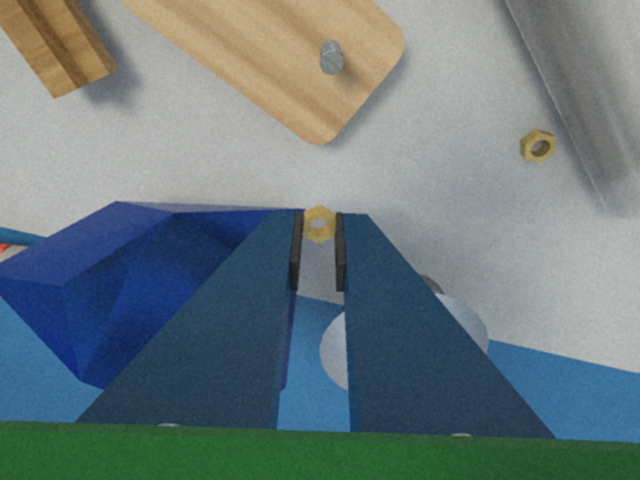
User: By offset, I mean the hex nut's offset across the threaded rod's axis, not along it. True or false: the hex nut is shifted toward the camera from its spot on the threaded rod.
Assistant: False
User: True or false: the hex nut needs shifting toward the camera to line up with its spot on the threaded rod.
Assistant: True
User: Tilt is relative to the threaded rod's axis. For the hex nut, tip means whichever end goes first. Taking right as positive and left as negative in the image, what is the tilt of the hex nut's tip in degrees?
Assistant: -5.4°
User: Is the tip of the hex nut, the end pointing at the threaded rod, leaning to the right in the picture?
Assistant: No
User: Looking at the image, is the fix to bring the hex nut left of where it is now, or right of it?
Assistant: The fix is to bring it right.
